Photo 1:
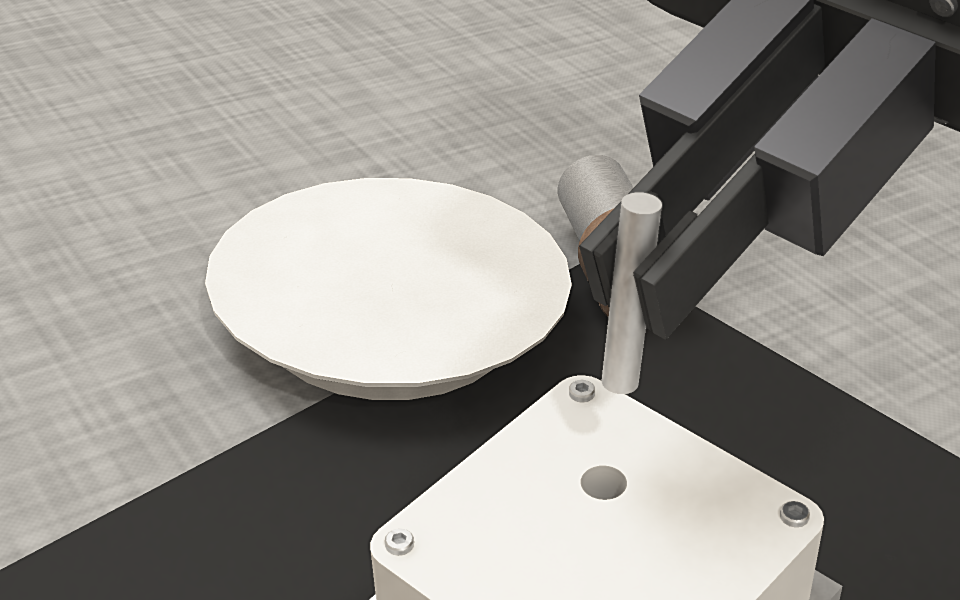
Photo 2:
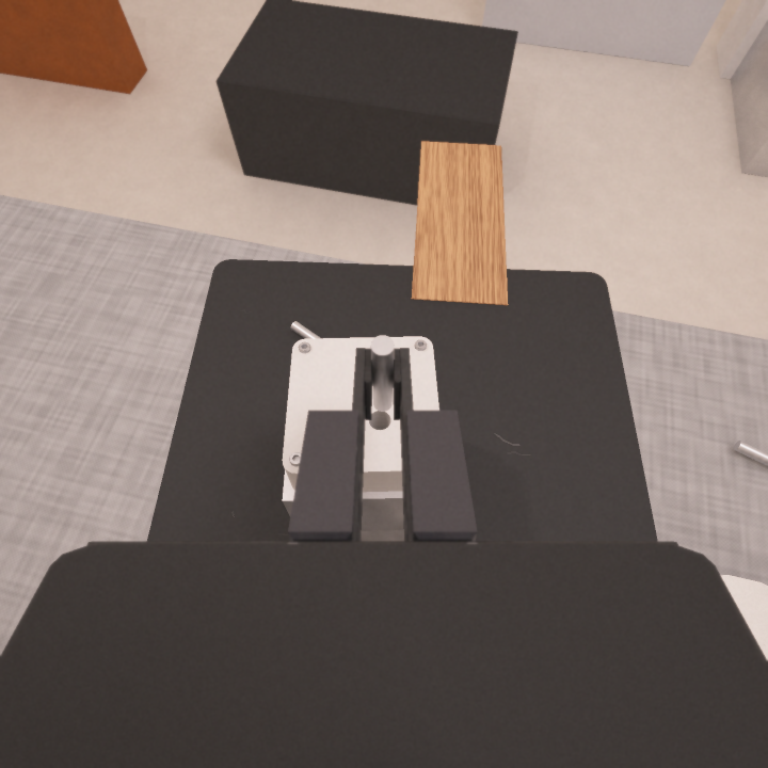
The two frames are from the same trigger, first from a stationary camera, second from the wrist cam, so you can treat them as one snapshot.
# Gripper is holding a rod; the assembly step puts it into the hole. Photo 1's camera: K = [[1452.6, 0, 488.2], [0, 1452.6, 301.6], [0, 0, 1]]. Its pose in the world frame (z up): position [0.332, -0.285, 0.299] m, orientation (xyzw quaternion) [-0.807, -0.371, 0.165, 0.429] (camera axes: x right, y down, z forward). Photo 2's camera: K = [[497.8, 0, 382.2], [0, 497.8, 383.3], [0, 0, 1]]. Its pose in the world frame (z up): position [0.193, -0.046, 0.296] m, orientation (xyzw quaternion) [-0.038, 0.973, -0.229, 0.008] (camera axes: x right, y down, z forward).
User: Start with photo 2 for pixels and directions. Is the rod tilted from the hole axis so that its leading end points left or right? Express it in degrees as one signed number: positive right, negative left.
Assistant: 0

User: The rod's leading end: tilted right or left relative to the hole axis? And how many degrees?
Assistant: 0 degrees

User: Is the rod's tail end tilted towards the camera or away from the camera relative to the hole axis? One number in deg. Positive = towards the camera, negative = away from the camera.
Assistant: +5

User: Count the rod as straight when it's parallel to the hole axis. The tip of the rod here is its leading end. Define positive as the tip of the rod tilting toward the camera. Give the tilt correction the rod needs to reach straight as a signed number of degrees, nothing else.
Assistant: 5

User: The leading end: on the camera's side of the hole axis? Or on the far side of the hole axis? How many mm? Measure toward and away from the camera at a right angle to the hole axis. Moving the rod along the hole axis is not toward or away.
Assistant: Camera's side, 5 mm

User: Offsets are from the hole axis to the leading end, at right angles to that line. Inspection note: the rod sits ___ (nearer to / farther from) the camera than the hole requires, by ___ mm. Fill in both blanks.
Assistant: Nearer to, 5 mm
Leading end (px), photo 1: (619, 382)
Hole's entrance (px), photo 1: (603, 482)
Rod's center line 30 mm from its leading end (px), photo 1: (636, 247)
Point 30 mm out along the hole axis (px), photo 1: (608, 367)
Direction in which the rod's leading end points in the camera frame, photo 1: [-0.04, 0.81, 0.59]
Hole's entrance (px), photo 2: (379, 420)
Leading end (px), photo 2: (382, 403)
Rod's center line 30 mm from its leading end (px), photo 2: (382, 361)
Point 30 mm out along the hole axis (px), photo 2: (379, 379)
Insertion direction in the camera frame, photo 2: [0.00, 0.54, 0.84]
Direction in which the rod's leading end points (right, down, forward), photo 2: [0.00, 0.46, 0.89]
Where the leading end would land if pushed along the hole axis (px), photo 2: (382, 431)
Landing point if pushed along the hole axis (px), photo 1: (615, 465)

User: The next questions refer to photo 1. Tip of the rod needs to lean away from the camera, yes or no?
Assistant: Yes

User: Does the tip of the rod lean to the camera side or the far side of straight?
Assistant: It leans to the camera side, by 4°.

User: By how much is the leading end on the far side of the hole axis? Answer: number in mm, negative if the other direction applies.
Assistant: +5

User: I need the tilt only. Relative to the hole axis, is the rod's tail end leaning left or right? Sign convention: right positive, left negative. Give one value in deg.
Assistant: +3
